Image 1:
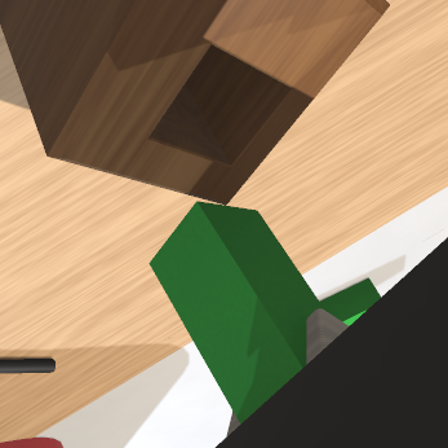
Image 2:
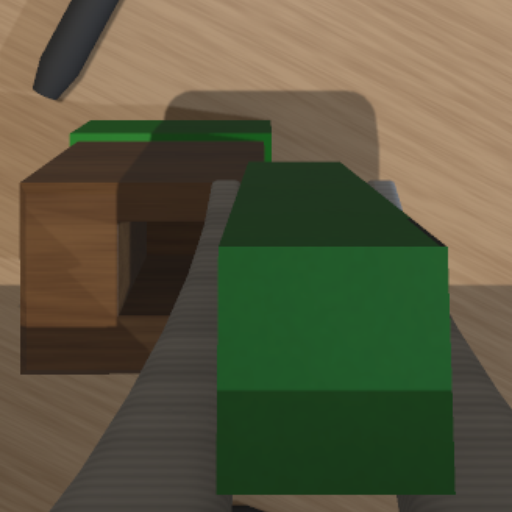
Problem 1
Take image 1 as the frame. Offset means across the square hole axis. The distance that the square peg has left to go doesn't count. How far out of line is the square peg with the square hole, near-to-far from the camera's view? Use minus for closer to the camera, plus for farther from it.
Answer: +20.0 mm

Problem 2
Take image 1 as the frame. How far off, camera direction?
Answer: 20.0 mm too far from the camera.

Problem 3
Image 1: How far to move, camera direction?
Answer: 20.0 mm toward the camera.

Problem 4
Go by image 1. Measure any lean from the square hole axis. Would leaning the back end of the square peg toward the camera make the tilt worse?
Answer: No

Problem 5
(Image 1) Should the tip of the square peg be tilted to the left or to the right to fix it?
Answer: The tip should be tilted to the right.

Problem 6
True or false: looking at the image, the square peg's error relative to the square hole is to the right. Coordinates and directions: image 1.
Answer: False

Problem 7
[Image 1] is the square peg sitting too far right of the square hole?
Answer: no

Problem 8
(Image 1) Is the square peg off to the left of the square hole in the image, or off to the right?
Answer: It's off to the left.
